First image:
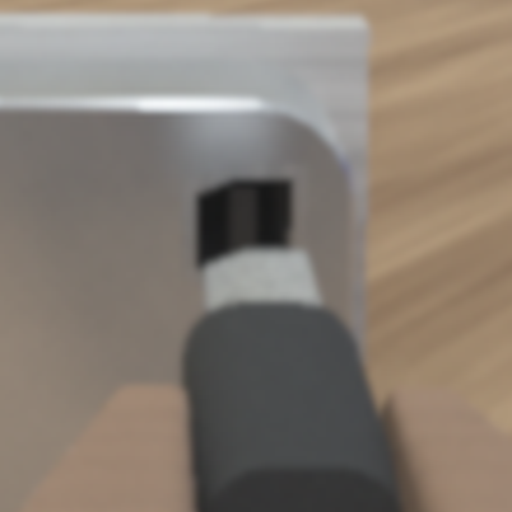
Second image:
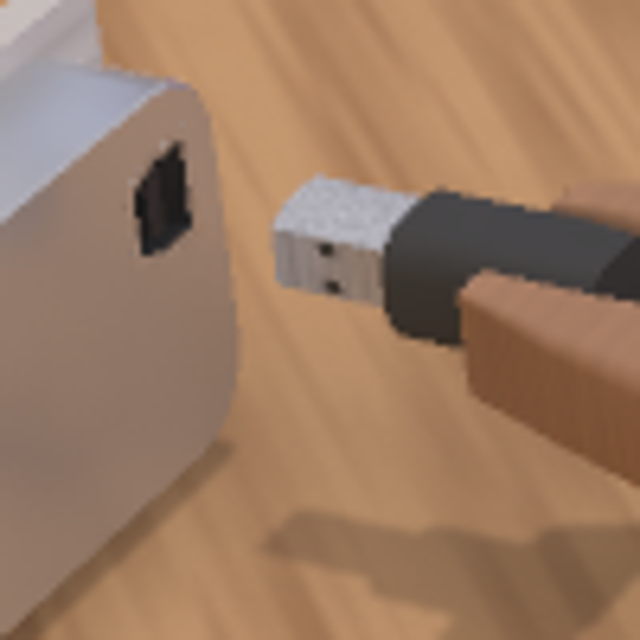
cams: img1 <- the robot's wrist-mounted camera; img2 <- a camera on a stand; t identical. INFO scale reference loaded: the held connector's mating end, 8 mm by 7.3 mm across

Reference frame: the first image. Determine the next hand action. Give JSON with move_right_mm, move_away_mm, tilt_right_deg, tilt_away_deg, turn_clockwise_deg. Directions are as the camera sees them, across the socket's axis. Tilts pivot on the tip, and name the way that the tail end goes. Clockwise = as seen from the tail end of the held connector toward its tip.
{"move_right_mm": 0.2, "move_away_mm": -0.2, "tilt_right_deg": 0, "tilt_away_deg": 0, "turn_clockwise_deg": 0}
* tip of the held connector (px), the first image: (254, 304)
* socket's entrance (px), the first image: (243, 231)
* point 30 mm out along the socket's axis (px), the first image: (278, 412)
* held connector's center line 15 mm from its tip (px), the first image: (273, 405)
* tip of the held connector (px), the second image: (294, 236)
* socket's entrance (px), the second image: (161, 204)
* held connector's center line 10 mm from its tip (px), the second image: (395, 257)
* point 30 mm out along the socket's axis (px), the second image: (461, 267)
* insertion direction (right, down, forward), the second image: [-0.84, -0.23, 0.49]
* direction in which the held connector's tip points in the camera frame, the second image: [-0.84, -0.23, 0.48]
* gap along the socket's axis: 14 mm
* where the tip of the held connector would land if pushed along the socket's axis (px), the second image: (160, 207)
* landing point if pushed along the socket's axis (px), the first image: (241, 233)
